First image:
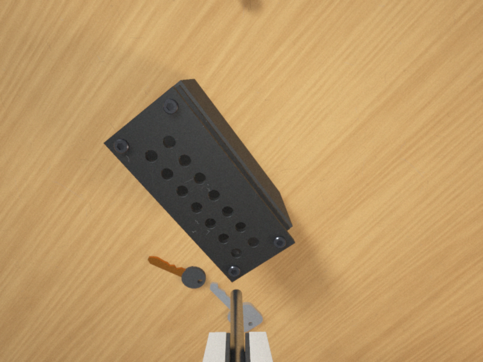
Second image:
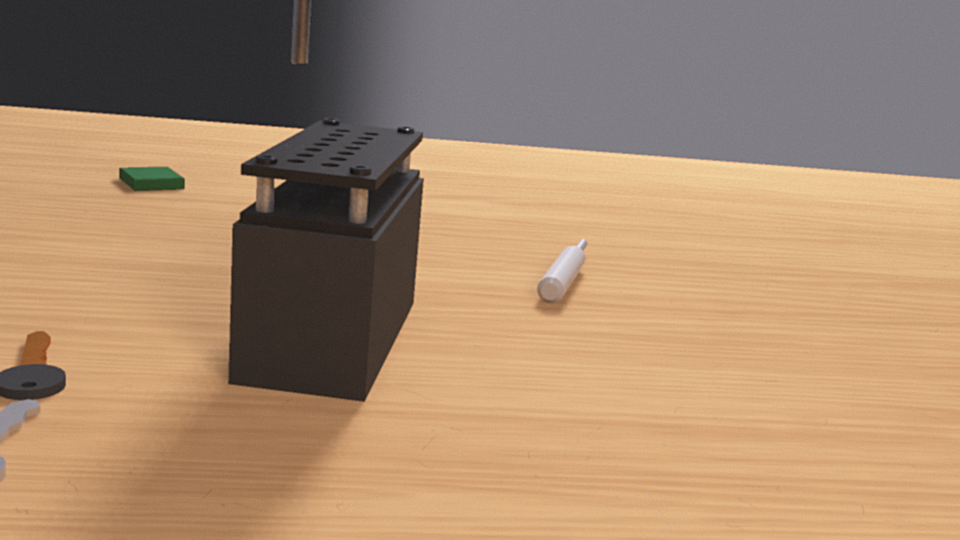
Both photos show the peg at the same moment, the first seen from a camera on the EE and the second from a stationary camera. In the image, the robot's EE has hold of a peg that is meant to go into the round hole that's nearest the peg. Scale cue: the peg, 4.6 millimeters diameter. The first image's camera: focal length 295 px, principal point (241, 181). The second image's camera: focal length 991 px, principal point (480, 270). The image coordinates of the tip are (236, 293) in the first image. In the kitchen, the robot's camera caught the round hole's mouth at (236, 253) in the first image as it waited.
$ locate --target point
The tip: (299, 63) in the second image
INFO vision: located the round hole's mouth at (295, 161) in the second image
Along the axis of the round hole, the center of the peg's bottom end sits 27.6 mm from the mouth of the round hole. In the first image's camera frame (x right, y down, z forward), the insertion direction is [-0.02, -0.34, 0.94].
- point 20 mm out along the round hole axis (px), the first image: (236, 280)
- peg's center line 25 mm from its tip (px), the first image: (237, 348)
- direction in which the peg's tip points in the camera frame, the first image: [-0.03, -0.34, 0.94]
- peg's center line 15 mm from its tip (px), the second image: (302, 8)
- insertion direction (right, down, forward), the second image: [-0.10, 0.95, 0.29]
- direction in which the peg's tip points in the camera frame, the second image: [-0.11, 0.95, 0.30]
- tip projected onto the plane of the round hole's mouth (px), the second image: (295, 160)
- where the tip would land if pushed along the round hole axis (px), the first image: (236, 253)
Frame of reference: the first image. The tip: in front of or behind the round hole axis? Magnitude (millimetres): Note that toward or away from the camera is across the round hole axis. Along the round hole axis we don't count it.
behind, 0.1 mm
